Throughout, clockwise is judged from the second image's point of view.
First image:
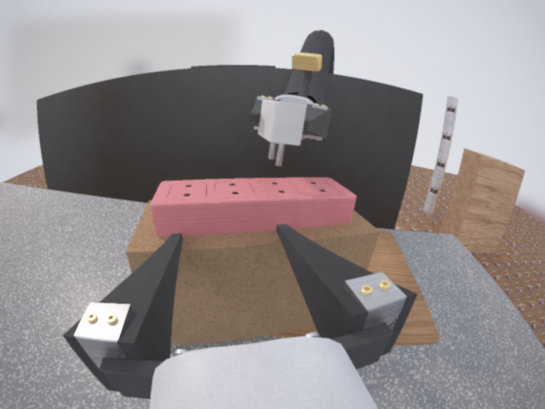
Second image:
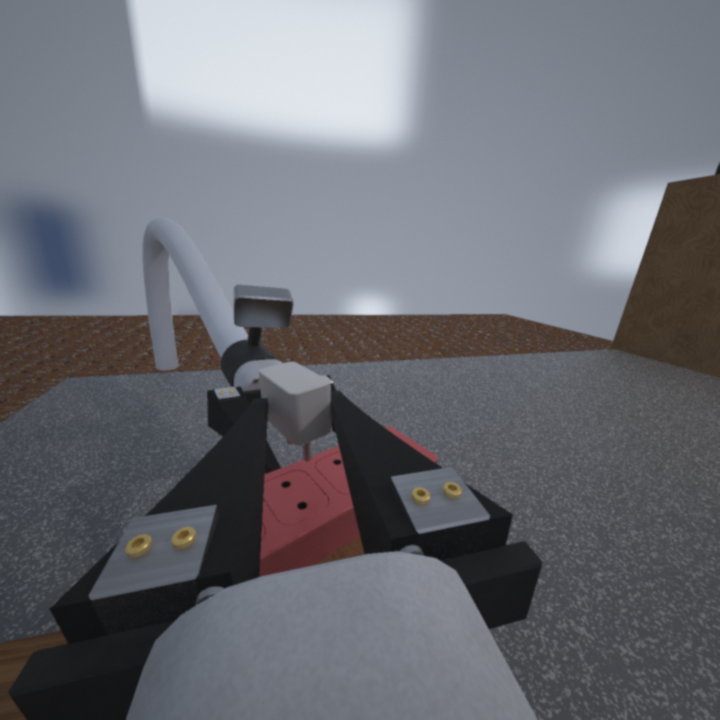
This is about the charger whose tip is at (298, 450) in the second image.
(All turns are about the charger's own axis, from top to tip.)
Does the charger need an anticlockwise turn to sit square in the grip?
No
